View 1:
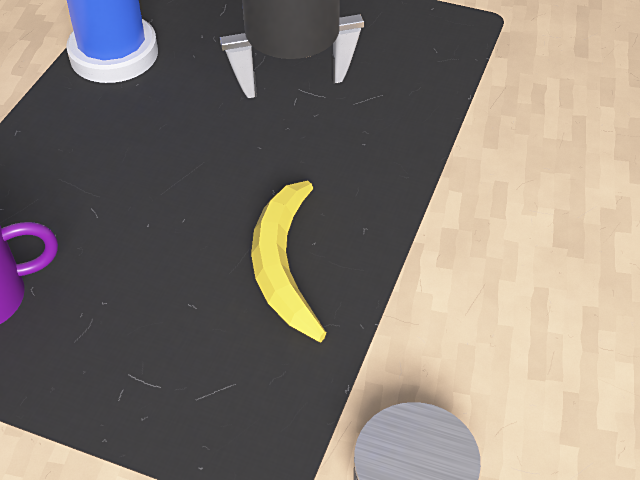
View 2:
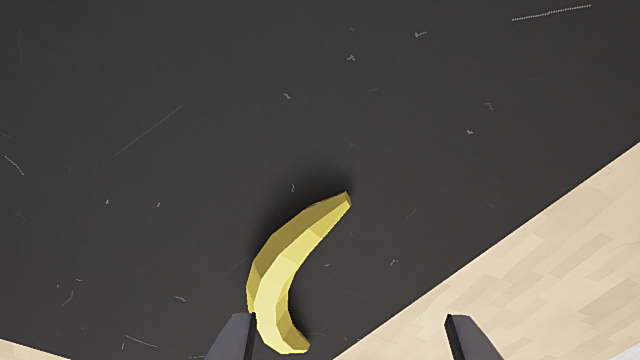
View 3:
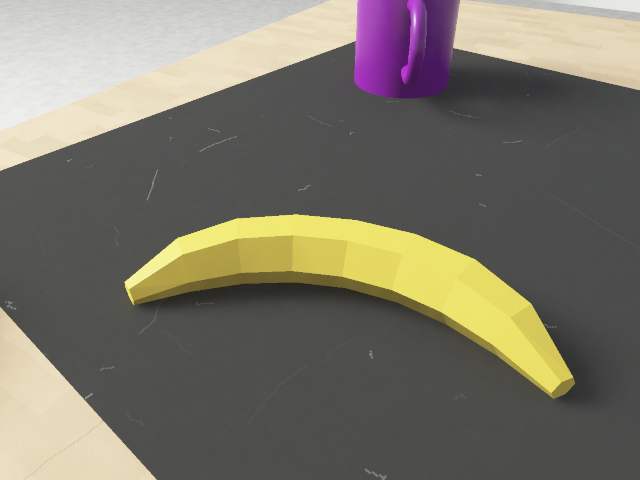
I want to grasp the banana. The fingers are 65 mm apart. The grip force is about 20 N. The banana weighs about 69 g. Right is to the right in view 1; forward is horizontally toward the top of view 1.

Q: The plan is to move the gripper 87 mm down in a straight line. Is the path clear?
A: Yes.
